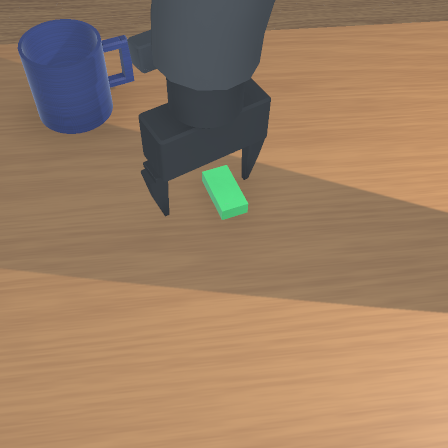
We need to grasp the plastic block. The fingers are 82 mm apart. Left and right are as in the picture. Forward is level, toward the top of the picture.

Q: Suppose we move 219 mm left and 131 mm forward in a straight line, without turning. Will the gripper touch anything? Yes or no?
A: Yes
